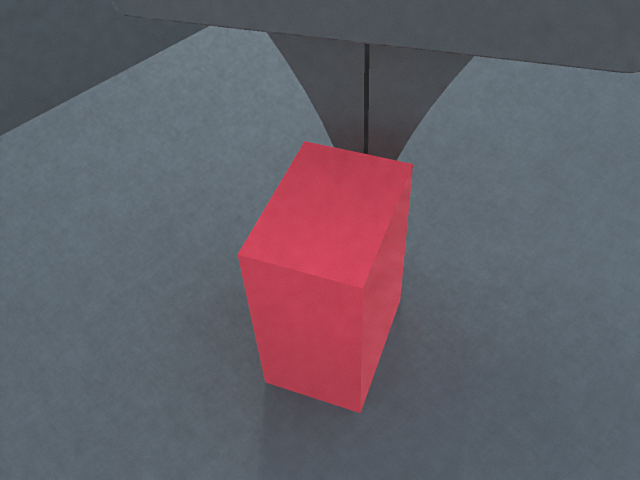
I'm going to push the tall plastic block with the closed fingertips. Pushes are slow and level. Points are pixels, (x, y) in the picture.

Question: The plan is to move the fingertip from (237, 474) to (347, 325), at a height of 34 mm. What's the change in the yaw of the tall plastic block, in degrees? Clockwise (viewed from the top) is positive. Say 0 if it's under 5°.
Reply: -7
